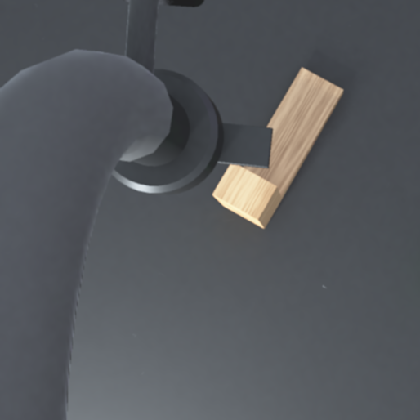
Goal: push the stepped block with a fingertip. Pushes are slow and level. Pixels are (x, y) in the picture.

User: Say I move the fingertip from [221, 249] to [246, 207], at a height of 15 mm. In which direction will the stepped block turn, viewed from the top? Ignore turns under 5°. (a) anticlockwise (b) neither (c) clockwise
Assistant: b
